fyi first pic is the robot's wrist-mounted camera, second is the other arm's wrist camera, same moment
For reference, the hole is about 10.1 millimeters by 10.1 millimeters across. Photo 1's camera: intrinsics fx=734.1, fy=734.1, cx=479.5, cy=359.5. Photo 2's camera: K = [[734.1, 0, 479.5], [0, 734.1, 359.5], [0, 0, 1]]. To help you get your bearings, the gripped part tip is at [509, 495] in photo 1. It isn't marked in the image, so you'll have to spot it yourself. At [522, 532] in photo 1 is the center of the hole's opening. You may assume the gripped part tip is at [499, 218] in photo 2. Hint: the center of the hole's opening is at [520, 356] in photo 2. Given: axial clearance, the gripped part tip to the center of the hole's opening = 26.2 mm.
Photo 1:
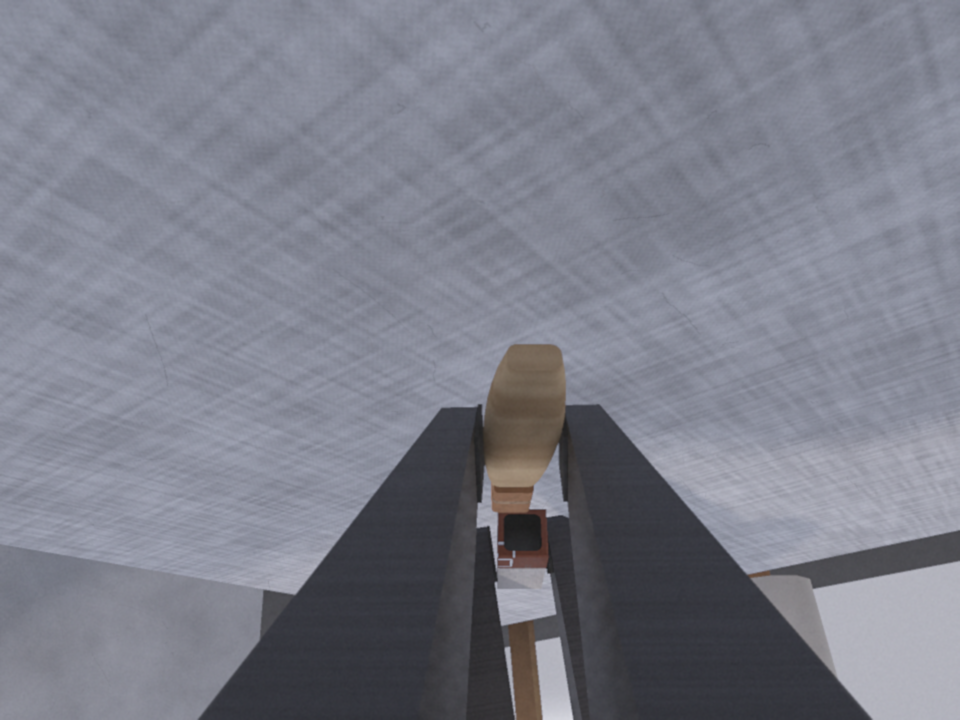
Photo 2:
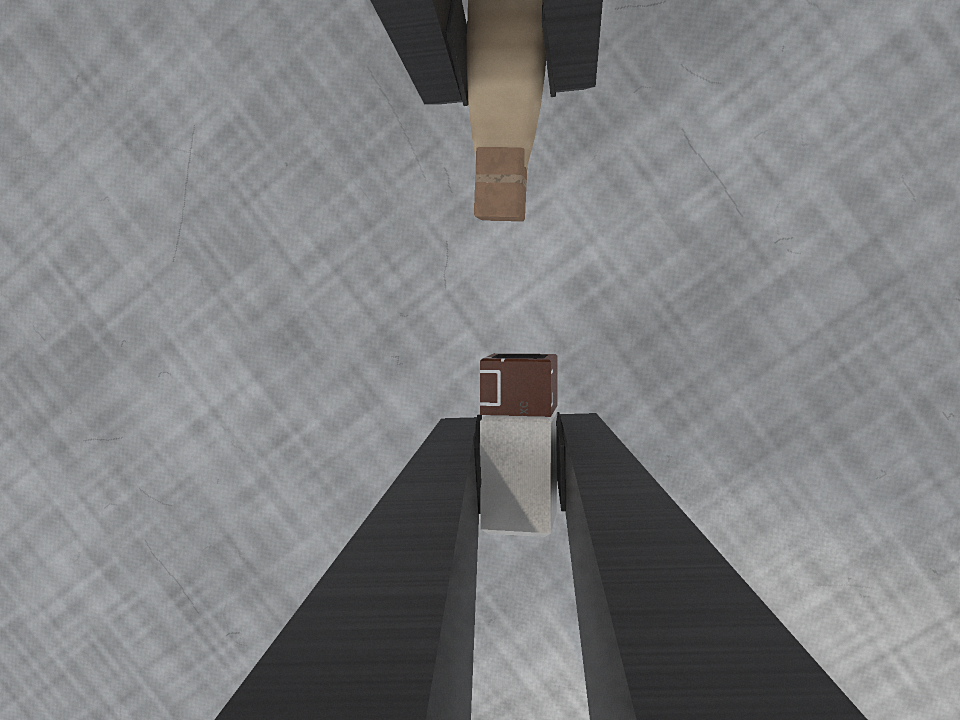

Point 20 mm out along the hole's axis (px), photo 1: [525, 505]
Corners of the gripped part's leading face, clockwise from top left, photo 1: [491, 478], [526, 478], [528, 512], [492, 512]
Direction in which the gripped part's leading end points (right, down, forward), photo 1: [-0.03, 0.53, 0.85]
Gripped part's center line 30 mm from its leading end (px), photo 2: [506, 55]
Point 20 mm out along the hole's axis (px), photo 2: [520, 251]
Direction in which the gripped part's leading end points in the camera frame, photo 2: [-0.04, 0.99, 0.10]
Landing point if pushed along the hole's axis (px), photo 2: [500, 355]
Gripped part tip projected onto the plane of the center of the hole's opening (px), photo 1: [507, 531]
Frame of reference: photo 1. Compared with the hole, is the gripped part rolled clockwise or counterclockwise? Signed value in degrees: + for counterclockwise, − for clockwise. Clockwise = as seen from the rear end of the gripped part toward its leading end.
+1.1
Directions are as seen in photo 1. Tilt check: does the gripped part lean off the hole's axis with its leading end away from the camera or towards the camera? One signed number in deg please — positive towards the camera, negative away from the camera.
+0.4
